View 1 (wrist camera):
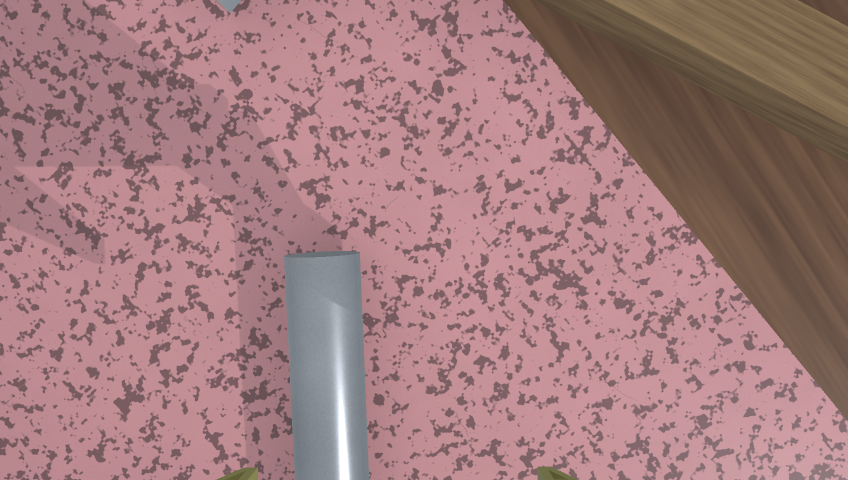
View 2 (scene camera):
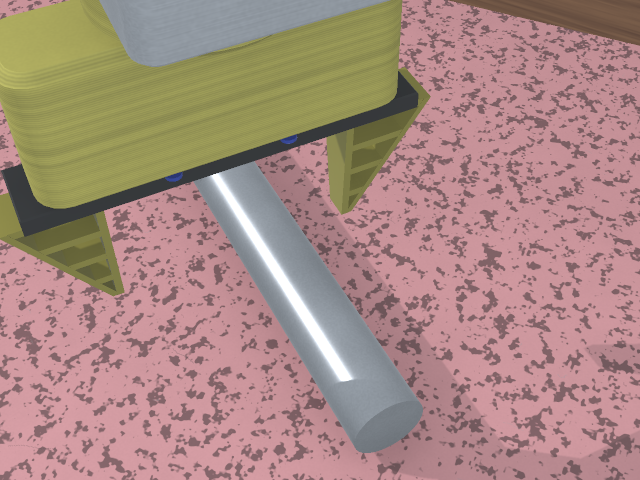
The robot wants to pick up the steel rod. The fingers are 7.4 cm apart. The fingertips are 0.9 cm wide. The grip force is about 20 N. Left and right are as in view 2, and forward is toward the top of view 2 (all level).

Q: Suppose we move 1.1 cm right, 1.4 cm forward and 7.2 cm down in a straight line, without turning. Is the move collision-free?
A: No.
